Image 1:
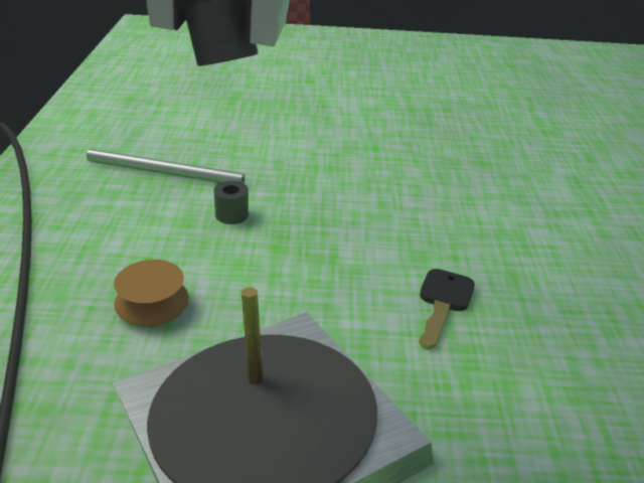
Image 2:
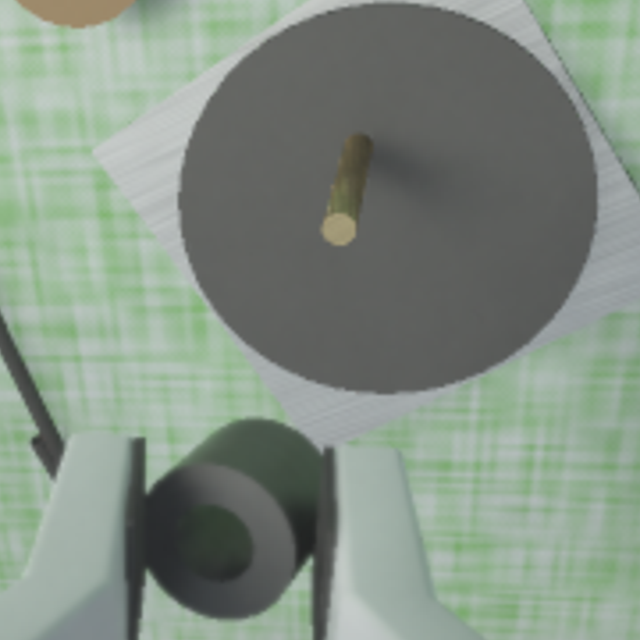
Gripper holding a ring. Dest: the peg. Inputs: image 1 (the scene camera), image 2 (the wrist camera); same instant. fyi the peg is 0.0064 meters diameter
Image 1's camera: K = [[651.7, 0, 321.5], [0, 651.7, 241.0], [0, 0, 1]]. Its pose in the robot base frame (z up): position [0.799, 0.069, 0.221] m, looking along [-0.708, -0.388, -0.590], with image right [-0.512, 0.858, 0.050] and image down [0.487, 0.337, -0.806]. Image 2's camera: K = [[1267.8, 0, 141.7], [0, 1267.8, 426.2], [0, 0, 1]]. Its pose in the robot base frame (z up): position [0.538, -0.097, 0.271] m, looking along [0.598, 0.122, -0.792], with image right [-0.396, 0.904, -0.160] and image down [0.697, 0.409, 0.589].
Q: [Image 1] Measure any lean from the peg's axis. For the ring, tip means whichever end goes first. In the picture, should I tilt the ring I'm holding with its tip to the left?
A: Yes
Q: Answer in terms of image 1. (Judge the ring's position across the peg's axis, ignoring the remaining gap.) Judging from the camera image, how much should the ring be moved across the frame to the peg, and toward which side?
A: 1 mm toward the right
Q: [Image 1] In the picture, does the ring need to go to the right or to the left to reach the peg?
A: It needs to go to the right.
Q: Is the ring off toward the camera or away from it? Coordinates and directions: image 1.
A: away
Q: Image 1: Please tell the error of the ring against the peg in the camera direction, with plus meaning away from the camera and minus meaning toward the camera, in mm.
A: +2 mm
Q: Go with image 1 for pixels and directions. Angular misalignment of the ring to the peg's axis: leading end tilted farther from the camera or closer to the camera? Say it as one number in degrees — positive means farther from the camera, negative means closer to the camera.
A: -14
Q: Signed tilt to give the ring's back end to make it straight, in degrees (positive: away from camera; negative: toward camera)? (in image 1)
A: -14°
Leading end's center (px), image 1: (228, 60)
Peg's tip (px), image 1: (249, 291)
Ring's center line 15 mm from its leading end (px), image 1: (217, 11)
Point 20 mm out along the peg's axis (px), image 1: (246, 248)
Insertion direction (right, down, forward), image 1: [0.00, 0.85, 0.52]
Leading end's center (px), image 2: (263, 490)
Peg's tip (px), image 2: (339, 229)
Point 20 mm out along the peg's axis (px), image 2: (329, 273)
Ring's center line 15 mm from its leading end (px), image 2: (222, 534)
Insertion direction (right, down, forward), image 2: [0.22, -0.52, 0.83]
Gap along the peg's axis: 91 mm
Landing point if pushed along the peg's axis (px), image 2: (330, 222)
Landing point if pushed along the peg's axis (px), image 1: (245, 289)
